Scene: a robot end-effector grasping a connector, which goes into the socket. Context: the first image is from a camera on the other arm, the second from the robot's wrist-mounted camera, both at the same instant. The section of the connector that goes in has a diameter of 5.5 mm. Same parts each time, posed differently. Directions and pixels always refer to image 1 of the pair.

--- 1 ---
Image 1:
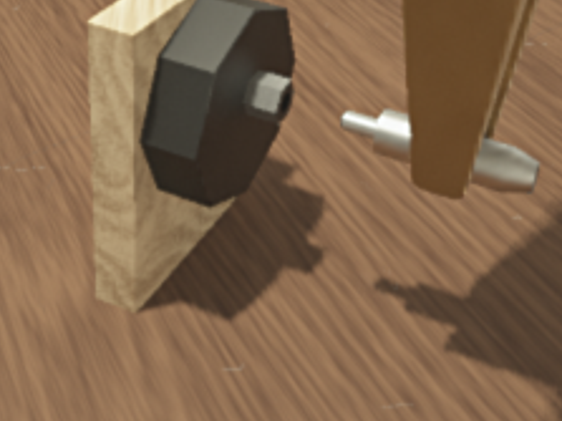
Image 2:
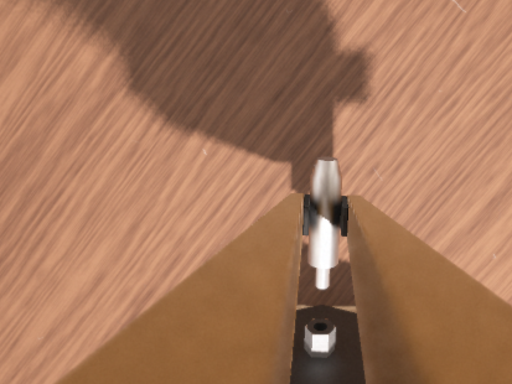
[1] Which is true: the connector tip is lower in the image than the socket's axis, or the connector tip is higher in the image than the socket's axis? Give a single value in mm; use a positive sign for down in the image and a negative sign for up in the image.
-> 0
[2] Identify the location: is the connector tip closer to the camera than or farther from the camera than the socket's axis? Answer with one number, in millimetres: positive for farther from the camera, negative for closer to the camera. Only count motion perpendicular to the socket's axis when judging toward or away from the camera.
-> 0
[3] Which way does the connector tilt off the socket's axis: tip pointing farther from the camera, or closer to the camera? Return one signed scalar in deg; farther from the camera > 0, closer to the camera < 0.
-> 0

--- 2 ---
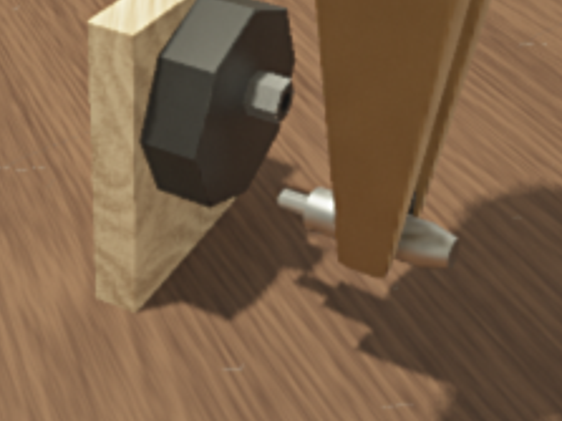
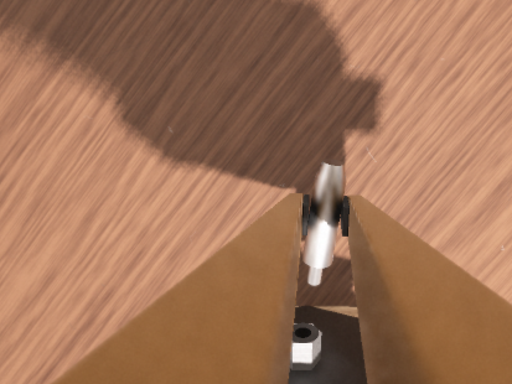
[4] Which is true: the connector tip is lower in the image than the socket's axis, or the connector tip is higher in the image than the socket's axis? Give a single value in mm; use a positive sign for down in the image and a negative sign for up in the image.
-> 26
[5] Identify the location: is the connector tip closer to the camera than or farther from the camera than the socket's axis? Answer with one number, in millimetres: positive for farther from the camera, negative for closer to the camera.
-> 15
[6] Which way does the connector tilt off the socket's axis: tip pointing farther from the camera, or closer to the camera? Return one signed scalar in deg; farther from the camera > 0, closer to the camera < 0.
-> 9

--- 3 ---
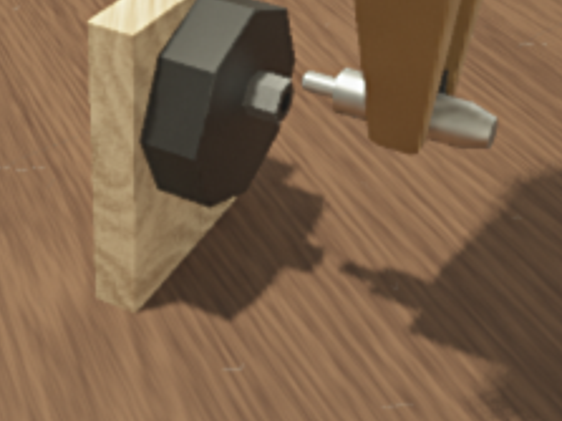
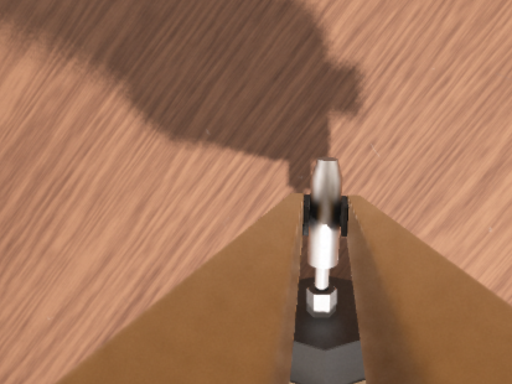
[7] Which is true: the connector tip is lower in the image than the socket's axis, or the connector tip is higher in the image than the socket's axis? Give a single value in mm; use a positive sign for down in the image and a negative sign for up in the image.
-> -7
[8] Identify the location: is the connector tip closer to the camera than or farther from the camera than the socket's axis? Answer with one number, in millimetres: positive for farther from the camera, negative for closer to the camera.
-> -4
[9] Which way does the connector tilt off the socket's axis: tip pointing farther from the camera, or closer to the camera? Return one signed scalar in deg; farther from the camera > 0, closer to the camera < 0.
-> 2

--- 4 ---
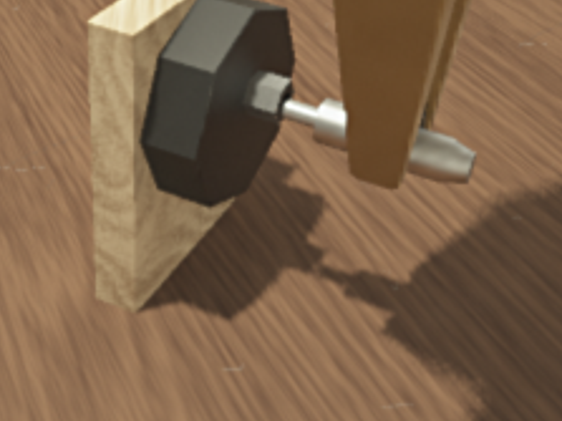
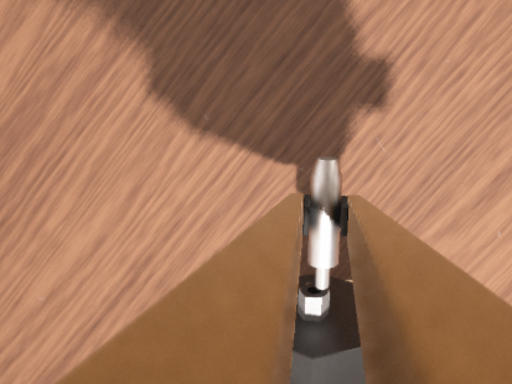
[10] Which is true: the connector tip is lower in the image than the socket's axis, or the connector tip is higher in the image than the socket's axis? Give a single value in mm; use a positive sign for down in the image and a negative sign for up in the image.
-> 2
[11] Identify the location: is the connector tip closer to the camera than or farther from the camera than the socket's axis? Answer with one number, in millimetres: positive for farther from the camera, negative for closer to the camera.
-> -2
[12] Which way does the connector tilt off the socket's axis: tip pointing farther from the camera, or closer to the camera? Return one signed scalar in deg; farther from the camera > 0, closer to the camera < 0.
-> -2

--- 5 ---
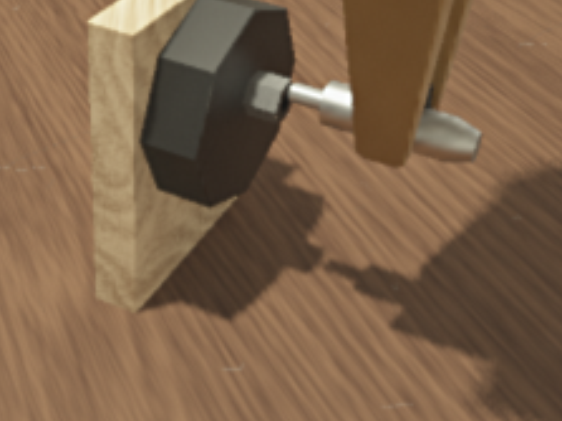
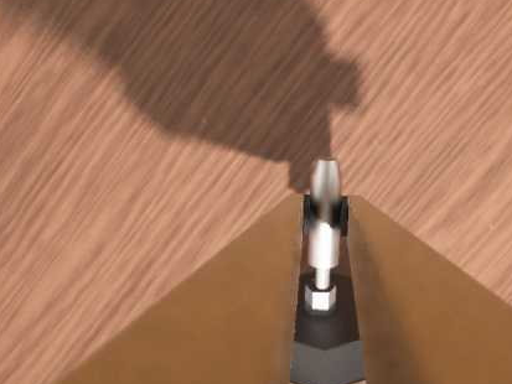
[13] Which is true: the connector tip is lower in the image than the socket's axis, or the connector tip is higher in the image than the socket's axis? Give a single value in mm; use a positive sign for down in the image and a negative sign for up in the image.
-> -3
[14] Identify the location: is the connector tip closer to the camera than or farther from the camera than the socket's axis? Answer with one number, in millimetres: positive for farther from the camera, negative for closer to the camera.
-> -3
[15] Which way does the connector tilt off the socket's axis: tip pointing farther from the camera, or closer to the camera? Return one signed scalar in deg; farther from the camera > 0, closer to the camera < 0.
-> 0
